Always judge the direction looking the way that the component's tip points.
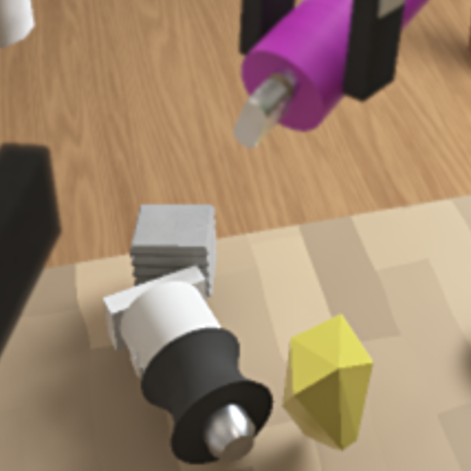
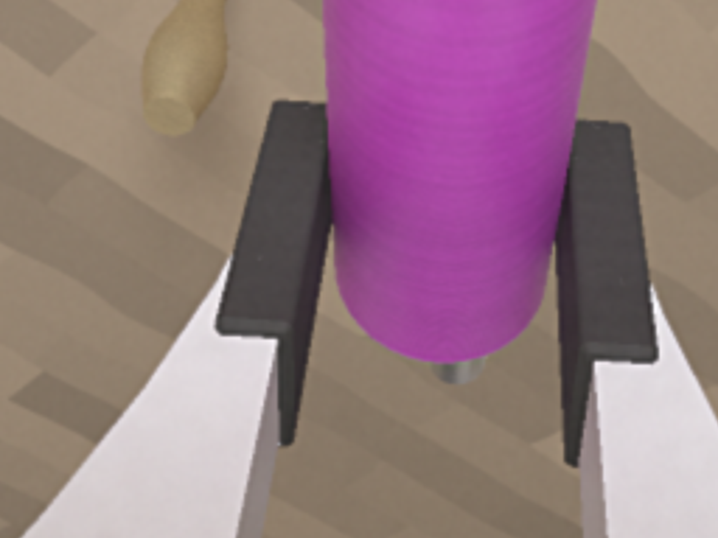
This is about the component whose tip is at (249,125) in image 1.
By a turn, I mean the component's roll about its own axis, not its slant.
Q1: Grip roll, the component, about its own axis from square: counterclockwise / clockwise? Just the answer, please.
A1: counterclockwise
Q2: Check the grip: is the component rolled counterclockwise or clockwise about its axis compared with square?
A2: counterclockwise
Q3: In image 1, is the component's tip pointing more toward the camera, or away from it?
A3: toward
